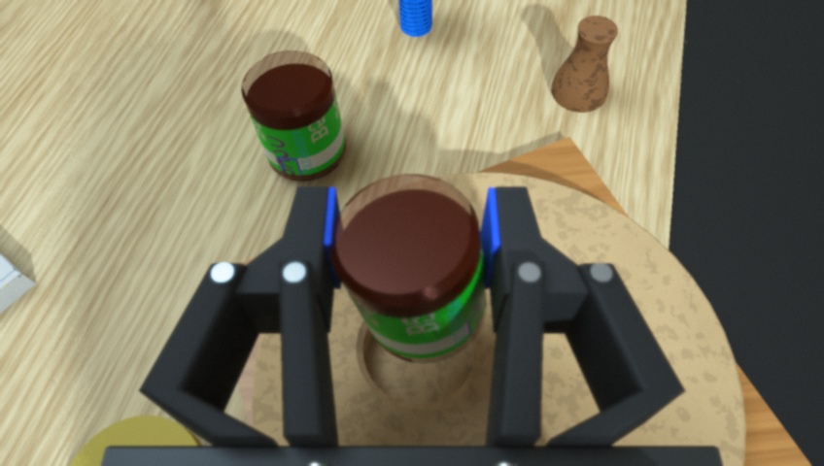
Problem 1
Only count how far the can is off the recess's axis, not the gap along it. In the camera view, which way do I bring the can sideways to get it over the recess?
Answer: To the left

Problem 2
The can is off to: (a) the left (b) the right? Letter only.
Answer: b

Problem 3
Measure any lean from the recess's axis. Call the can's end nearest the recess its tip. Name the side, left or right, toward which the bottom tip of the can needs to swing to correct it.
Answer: left

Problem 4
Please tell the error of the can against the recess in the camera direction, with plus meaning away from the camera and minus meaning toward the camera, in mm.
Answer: +1.7 mm
